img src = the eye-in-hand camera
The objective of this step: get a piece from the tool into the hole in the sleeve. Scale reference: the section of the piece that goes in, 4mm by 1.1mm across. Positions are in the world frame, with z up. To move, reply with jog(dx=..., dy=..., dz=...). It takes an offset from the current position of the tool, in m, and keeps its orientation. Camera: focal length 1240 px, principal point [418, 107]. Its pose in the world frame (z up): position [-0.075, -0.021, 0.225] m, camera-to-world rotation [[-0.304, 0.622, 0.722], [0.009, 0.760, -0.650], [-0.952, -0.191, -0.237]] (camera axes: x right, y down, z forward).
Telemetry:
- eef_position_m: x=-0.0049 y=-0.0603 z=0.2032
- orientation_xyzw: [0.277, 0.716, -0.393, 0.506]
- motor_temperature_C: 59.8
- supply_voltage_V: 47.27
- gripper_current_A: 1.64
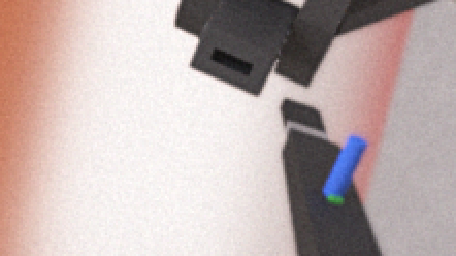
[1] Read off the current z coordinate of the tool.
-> 0.2032
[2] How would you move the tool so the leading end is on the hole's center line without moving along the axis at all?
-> jog(dx=-0.0001, dy=-0.0017, dz=0.0077)
